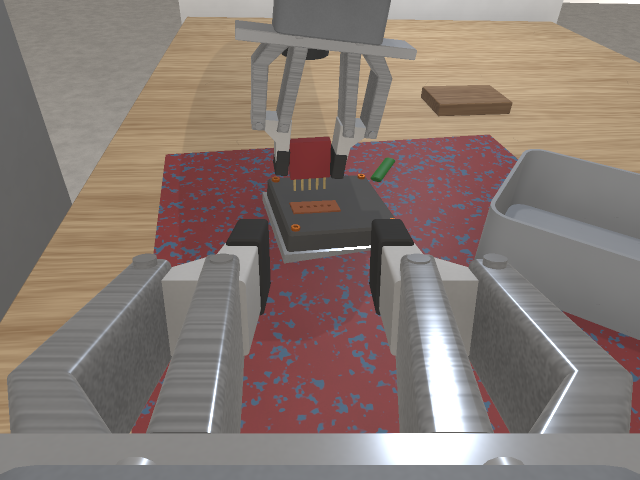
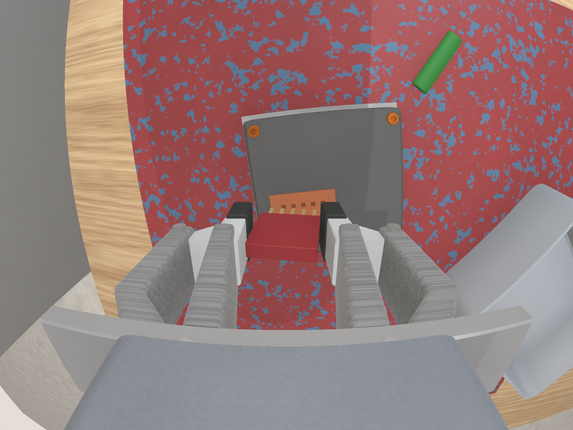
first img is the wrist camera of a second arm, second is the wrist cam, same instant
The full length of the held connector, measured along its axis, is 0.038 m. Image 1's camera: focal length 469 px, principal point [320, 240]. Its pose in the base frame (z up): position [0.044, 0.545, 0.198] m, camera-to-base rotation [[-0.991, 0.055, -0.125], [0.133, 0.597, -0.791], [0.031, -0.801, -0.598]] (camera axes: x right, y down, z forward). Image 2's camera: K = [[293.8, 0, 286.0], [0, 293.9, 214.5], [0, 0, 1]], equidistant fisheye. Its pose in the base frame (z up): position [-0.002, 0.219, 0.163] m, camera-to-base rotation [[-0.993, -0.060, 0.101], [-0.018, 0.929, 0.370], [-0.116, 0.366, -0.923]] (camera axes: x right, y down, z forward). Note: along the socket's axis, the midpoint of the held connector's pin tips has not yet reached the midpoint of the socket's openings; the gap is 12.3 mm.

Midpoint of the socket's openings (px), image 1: [315, 206]
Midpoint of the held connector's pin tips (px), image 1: [309, 189]
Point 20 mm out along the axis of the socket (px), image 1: [318, 180]
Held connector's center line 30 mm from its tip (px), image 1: [309, 150]
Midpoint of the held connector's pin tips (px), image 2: [293, 210]
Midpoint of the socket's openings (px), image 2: [303, 205]
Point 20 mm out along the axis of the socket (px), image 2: [304, 219]
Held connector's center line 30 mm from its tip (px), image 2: [283, 242]
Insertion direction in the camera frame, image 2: [0.03, -0.36, 0.93]
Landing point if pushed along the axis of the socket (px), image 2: [293, 202]
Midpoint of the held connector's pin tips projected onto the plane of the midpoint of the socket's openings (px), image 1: [307, 204]
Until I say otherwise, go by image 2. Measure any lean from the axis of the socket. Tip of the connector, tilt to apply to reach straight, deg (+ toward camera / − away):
-4°
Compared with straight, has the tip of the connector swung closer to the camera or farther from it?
closer
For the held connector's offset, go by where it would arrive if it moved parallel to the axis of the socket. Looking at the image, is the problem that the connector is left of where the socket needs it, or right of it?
It's left of it.
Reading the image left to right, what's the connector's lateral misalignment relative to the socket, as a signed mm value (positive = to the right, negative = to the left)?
-5.0 mm
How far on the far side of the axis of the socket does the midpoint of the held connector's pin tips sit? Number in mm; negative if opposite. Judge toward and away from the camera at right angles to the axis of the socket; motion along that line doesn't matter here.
-1.9
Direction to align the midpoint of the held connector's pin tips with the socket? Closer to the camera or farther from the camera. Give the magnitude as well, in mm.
Farther, 1.9 mm
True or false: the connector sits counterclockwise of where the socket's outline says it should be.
False.
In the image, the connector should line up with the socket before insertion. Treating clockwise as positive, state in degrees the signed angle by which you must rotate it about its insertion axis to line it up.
-7°
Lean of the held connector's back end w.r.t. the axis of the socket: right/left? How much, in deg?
Left, 6°
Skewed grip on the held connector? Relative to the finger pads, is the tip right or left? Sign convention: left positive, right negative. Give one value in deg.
-8
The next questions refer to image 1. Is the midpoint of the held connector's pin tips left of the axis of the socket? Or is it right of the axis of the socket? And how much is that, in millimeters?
Left, 5.2 mm
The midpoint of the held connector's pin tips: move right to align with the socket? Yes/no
Yes
